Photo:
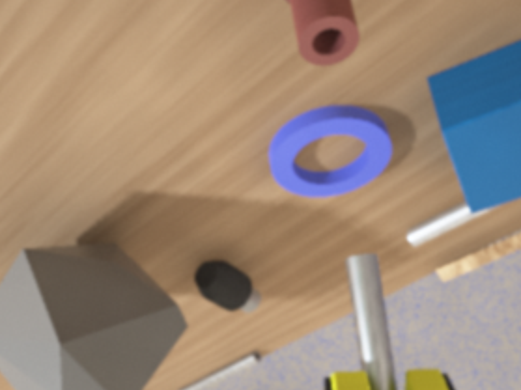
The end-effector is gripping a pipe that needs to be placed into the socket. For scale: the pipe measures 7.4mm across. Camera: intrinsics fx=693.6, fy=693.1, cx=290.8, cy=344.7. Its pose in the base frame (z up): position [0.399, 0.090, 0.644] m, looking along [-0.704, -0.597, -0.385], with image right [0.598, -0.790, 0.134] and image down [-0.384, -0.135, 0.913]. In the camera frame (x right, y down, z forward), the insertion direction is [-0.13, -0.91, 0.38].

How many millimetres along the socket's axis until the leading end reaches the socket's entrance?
51.0 mm

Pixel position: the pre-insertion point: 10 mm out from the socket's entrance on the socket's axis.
[335, 74]

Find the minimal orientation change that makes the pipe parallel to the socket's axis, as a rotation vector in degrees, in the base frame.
[-13, 16, 0]

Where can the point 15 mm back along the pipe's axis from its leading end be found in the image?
[370, 322]

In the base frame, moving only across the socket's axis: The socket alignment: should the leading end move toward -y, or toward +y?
+y

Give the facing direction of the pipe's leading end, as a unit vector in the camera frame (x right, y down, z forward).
[-0.14, -0.99, 0.04]

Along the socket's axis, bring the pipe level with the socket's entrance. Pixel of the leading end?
[326, 85]

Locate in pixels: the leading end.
[361, 257]

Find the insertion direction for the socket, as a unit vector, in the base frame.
[0.00, 0.00, -1.00]

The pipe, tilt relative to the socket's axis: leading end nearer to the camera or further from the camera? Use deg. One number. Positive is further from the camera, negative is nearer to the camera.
-20

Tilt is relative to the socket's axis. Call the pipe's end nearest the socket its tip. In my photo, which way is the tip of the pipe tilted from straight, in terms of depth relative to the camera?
Toward the camera

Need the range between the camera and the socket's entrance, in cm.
18.0 cm

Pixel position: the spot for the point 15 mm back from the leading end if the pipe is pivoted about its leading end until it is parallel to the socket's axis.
[372, 316]

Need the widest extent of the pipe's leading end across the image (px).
32

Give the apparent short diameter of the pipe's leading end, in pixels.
5

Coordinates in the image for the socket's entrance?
[328, 42]

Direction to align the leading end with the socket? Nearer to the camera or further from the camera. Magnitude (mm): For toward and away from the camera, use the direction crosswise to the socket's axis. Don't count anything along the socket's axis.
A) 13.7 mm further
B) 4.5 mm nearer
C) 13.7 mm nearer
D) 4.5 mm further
C

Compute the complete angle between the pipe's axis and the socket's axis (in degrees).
21
